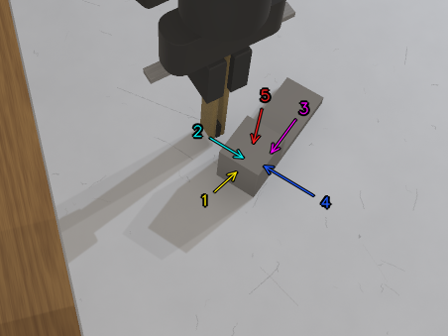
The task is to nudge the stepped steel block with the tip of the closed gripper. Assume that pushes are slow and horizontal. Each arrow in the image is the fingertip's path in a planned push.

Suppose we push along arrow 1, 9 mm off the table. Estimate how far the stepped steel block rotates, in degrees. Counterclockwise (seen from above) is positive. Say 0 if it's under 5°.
0
